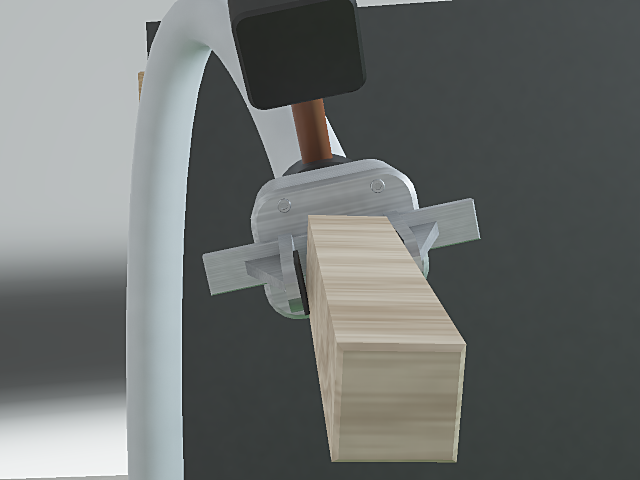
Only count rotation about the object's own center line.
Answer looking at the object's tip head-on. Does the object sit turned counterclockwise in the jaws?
no
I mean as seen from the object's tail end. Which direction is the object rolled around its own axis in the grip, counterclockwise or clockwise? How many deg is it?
13.6 deg counterclockwise
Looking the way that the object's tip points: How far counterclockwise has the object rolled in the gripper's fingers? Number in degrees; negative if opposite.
13.6
